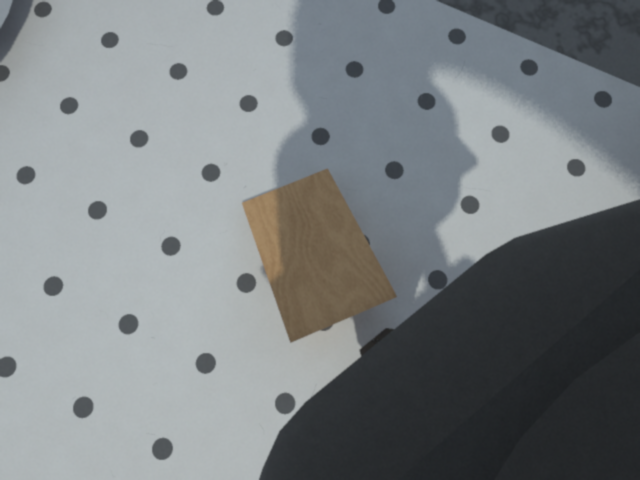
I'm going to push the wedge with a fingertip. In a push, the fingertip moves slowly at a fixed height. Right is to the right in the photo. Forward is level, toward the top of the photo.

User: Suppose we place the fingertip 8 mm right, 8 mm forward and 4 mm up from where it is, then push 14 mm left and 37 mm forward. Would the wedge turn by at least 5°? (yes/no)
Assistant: yes
